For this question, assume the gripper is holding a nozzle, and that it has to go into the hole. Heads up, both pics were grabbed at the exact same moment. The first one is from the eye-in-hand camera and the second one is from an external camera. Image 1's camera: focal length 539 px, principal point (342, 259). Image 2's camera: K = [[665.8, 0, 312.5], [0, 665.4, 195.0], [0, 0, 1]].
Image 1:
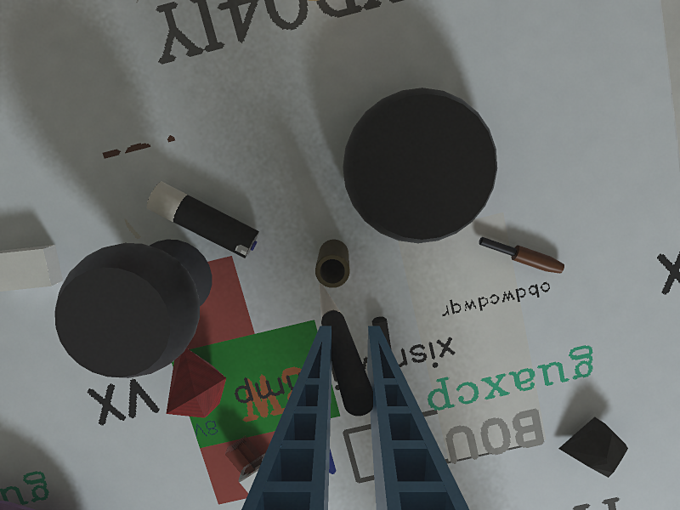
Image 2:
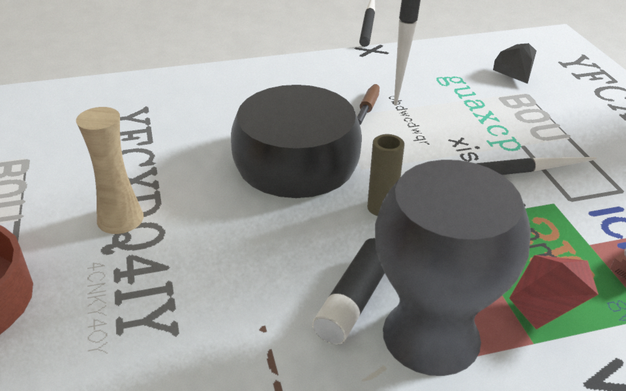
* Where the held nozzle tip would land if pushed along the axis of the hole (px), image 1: (323, 272)
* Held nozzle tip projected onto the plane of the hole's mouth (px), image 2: (390, 147)
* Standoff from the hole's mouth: 21.8 mm
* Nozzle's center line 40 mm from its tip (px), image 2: (409, 10)

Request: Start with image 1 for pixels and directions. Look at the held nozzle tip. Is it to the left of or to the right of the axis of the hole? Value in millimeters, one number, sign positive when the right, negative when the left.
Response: -3.9
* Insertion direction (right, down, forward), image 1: [0.00, -0.20, 0.98]
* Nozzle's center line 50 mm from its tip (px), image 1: (338, 339)
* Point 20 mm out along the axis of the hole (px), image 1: (331, 283)
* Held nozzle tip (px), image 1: (321, 285)

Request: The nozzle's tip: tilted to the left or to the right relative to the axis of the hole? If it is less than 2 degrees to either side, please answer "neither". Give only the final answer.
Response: Left

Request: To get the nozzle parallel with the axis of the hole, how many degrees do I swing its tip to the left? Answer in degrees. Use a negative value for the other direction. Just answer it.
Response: -8.0
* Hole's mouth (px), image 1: (332, 271)
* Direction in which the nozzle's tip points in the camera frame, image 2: [-0.08, 0.86, 0.51]

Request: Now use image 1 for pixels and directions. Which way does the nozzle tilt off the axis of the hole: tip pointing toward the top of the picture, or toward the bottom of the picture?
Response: Up

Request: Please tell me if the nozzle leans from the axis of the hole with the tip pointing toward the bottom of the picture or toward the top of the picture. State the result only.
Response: Up
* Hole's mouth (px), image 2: (388, 142)
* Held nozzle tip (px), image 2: (395, 104)

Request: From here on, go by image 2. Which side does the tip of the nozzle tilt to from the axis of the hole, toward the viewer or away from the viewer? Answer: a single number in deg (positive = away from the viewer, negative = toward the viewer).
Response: -8.5

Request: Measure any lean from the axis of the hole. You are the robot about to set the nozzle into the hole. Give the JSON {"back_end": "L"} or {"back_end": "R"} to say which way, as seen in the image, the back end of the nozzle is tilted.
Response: {"back_end": "R"}

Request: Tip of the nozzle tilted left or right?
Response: Left
